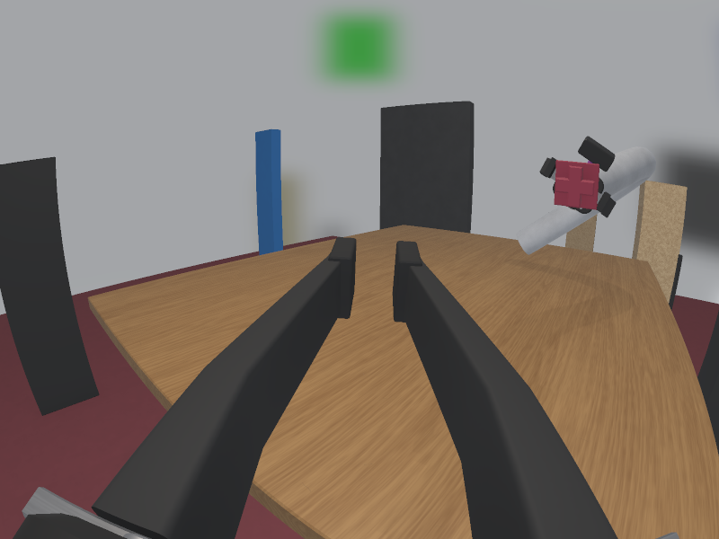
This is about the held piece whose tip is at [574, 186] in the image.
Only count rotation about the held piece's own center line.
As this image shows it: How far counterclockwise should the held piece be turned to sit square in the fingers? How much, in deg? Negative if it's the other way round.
-26
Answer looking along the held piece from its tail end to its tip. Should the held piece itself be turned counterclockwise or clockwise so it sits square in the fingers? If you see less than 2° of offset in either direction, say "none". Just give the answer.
counterclockwise
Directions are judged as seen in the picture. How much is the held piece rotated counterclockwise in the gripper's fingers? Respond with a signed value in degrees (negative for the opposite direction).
26
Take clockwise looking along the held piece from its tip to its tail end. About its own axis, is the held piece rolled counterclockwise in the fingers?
yes
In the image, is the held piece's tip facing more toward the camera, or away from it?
toward
